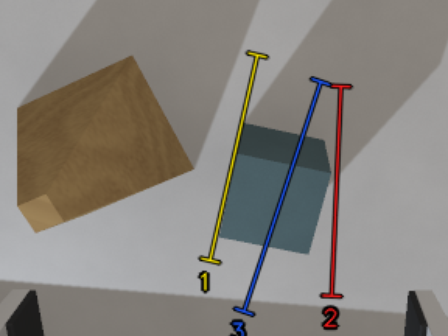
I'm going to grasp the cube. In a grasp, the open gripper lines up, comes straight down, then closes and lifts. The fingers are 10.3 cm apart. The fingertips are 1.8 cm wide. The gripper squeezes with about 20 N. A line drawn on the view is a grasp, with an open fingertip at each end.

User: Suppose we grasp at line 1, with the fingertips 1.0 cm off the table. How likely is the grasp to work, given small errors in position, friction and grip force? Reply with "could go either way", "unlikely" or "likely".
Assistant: likely
